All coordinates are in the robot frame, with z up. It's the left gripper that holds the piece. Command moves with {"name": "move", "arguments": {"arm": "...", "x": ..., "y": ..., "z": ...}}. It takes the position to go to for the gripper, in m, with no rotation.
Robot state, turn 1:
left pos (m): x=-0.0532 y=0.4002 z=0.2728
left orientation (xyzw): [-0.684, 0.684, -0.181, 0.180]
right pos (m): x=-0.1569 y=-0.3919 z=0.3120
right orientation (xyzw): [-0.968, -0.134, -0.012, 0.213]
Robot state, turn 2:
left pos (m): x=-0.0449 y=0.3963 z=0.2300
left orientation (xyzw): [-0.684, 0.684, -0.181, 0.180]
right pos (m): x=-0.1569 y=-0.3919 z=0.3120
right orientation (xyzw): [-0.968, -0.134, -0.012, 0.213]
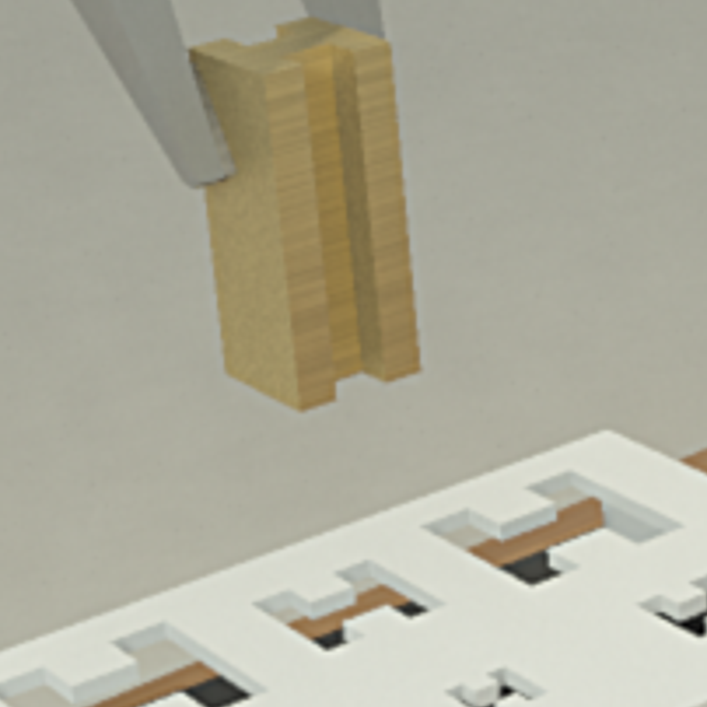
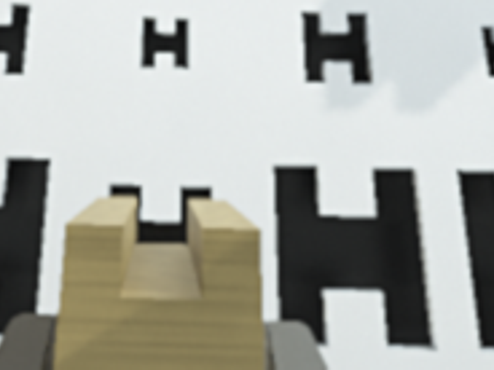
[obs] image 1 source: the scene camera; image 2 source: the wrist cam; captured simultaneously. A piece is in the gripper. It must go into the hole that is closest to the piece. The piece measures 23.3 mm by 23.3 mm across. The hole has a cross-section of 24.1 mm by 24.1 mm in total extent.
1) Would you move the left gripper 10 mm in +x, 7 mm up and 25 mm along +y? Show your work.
Now at x=-0.0449 y=0.3963 z=0.2300
Move by x=0.0100 y=0.0250 z=0.0070
x: -0.0449 + 0.0100 = -0.0349
y: 0.3963 + 0.0250 = 0.4213
z: 0.2300 + 0.0070 = 0.2370
Final answer: {"name": "move", "arguments": {"arm": "left", "x": -0.0349, "y": 0.4213, "z": 0.2370}}
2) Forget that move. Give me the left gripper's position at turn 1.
x=-0.0532 y=0.4002 z=0.2728
